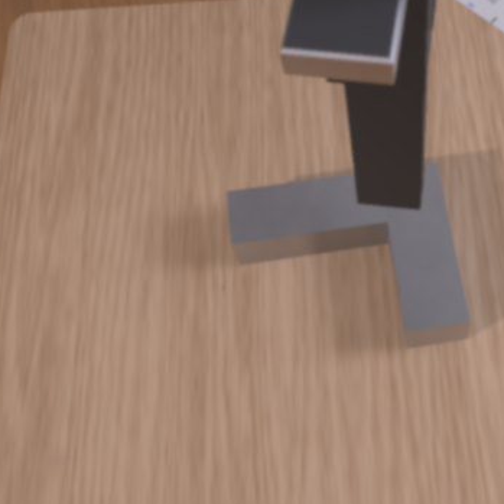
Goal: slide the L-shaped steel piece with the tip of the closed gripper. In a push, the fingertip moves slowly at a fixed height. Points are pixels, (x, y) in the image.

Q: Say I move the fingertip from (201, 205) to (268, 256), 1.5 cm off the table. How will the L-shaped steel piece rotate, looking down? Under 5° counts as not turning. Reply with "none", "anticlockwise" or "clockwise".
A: anticlockwise
